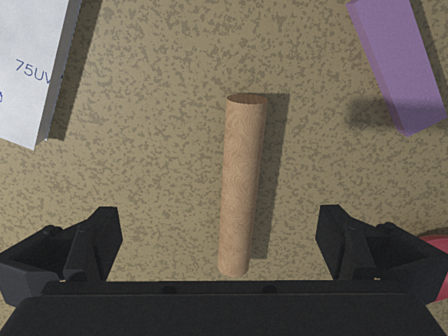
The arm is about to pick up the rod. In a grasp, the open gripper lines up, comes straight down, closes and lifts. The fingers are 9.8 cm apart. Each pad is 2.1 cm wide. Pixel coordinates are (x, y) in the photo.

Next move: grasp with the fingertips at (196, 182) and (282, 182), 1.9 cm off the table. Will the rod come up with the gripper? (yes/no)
yes
